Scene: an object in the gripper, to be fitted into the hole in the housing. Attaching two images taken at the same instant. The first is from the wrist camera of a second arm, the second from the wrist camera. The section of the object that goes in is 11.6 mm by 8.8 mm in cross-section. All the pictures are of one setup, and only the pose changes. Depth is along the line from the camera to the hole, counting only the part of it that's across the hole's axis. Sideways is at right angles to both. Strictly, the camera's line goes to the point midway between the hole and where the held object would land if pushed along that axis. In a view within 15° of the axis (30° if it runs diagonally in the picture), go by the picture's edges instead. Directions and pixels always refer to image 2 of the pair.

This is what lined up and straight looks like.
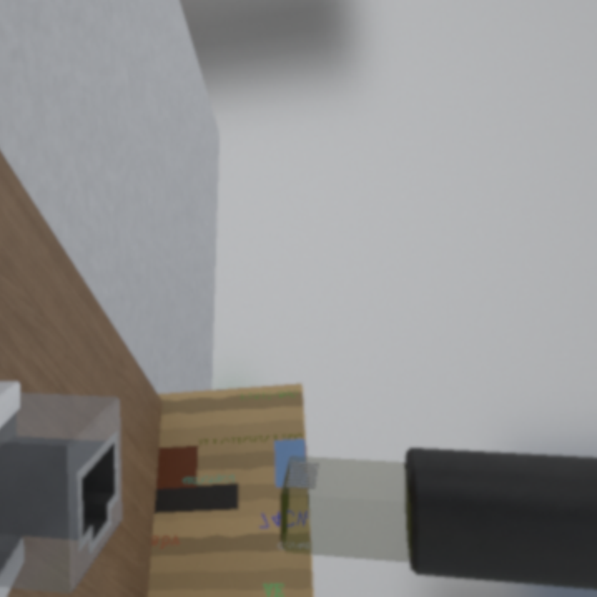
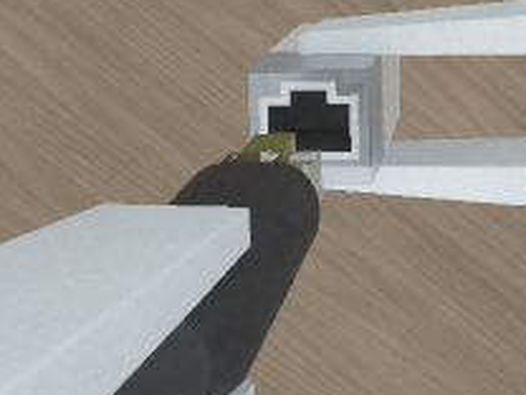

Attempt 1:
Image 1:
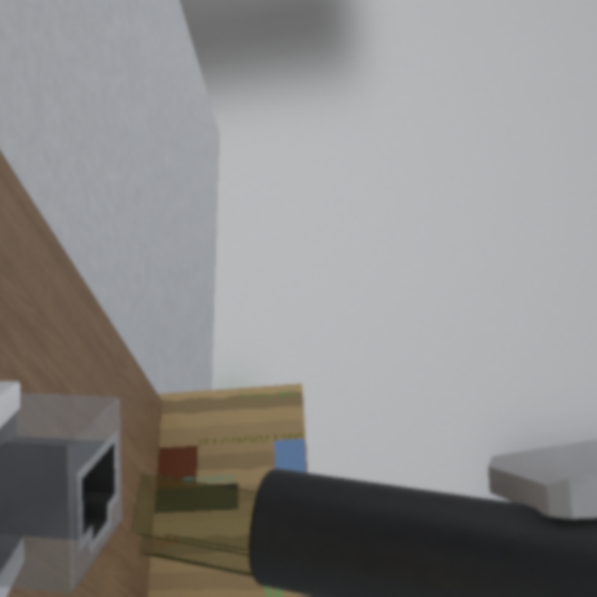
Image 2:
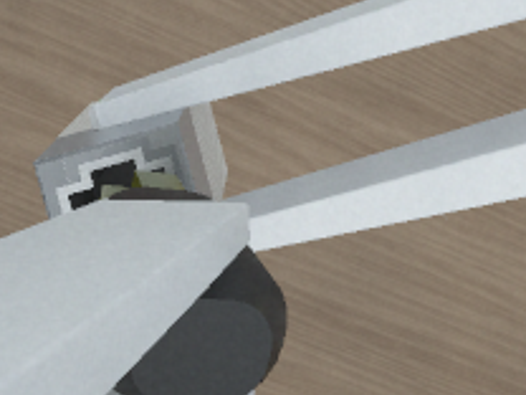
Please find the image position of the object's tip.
(145, 215)

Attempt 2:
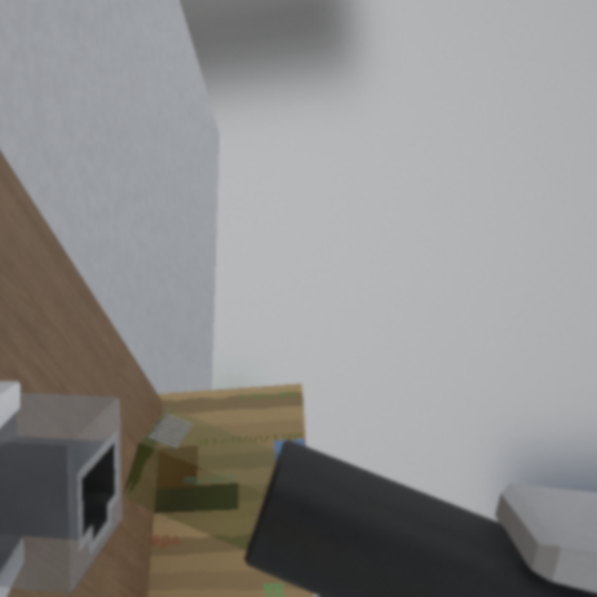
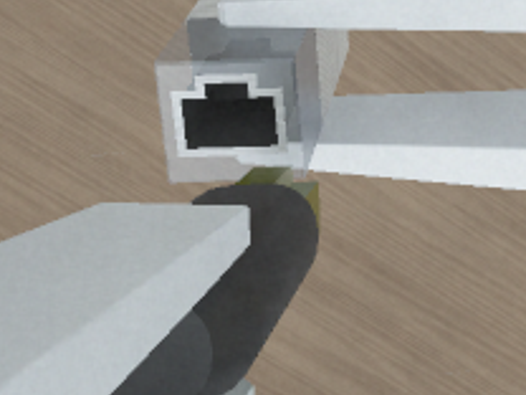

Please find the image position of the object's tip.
(274, 208)

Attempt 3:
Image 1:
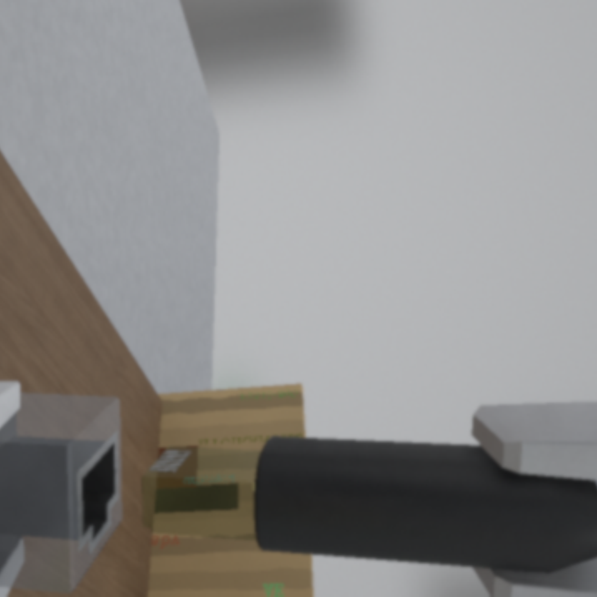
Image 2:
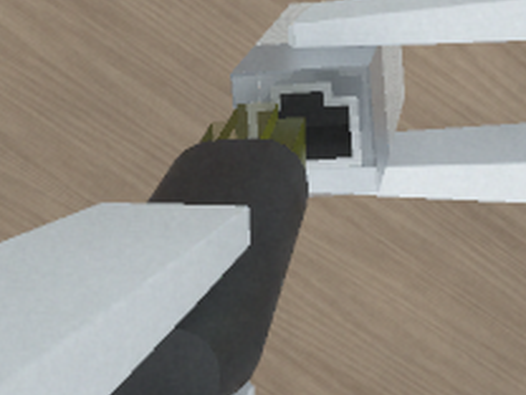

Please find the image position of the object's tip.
(259, 143)

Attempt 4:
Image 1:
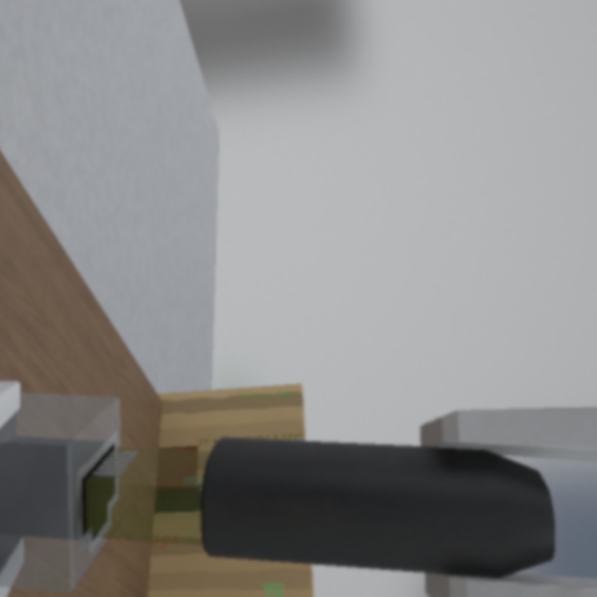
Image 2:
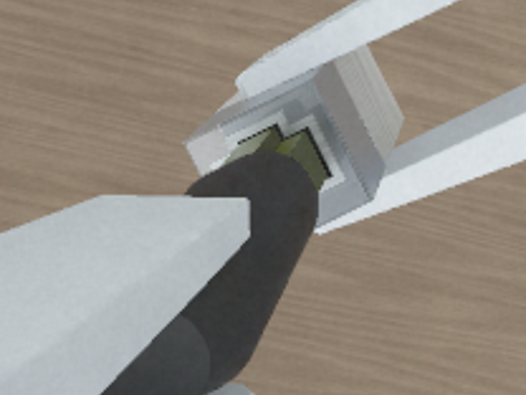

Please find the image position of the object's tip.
(276, 172)

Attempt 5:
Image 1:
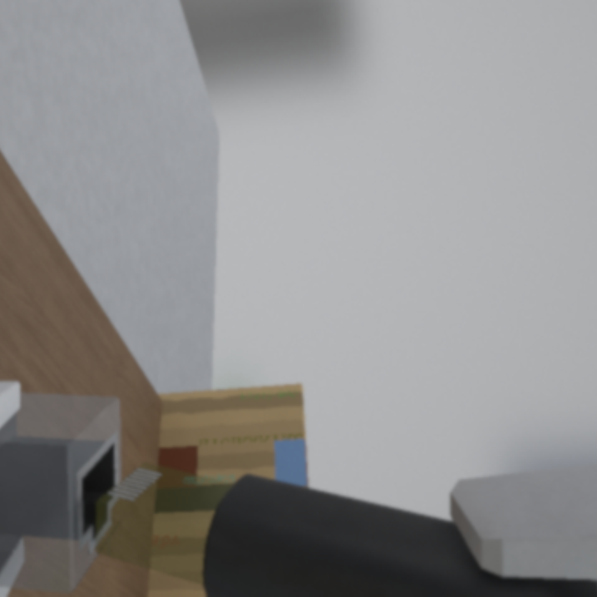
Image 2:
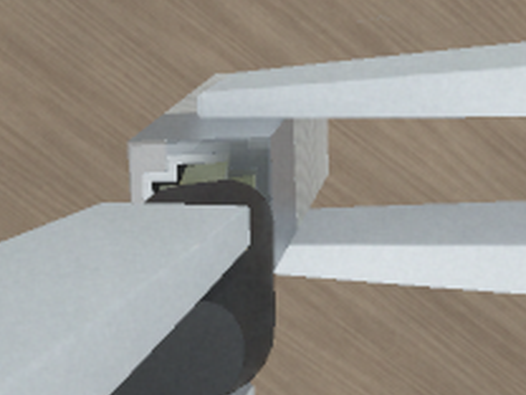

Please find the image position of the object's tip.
(210, 206)
